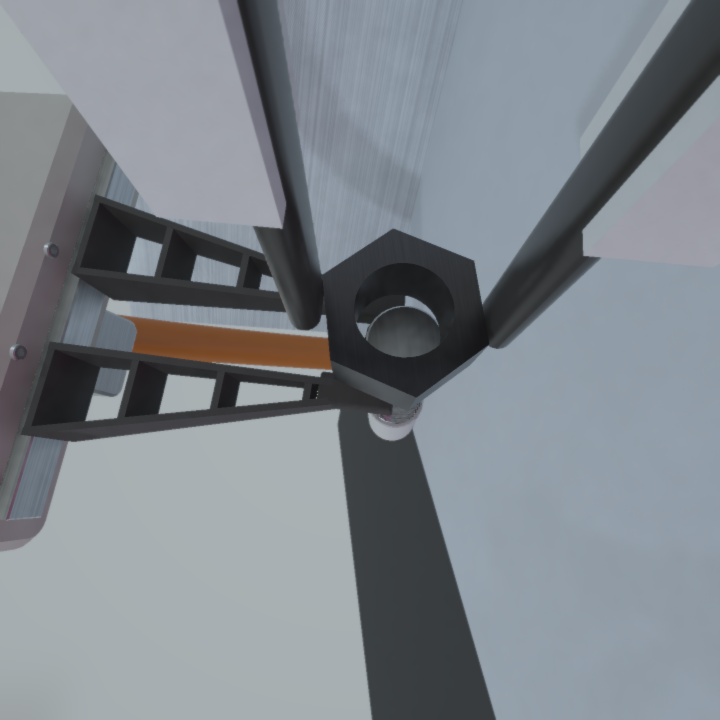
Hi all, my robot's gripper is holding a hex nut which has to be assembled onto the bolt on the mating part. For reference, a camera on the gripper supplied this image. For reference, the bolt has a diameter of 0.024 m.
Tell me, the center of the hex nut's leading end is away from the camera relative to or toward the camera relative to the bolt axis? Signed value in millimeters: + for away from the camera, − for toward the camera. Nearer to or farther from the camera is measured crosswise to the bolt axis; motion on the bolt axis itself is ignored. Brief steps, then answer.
Leading end at [397, 334], bolt at [405, 342]
Gap along the axis ≈ 2.1 mm
Pushed straight on, it lands at [397, 337]
Its miss has a component of 3.7 px away from the camera
Scale that way ≈ 3.28 px/mm
Offset = 3.7 / 3.28 = 1.1 mm
Answer: 1.1
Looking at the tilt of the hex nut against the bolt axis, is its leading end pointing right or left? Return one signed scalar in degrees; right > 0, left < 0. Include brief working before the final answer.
Leading end at [397, 334]
20 mm back along its center line: [404, 309]
If it were straight, that would be at [400, 309]
The difference has a component of 3.8 px right
At about 4.08 px/mm, that's 3.8 / 4.08 = 0.9 mm
Its back end leans asin(0.9 / 20) = 3° that way, so its leading end points left
Answer: -3
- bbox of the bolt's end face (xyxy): [367, 306, 442, 378]
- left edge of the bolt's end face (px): [368, 336]
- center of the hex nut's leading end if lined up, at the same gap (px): [405, 339]
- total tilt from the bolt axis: 3°
